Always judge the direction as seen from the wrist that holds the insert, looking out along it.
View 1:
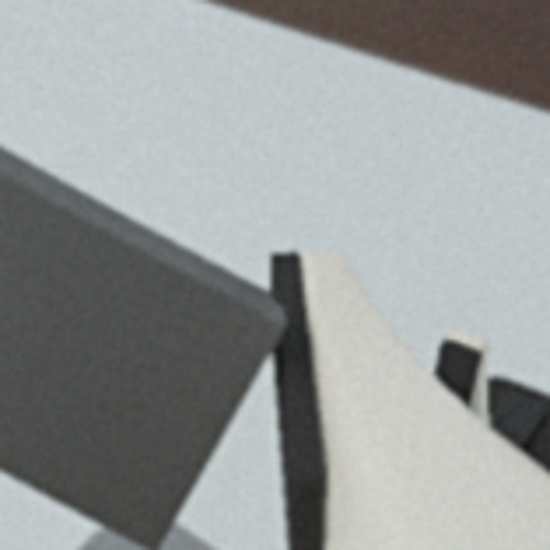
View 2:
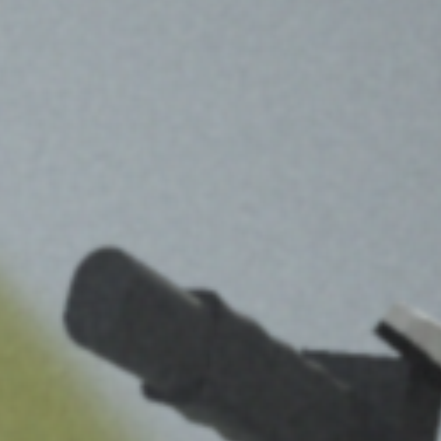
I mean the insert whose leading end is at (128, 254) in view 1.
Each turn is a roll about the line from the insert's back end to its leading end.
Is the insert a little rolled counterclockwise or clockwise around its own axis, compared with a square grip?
Clockwise
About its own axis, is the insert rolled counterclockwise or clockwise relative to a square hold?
Clockwise
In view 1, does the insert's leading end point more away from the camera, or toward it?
Away
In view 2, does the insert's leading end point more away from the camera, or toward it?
Toward
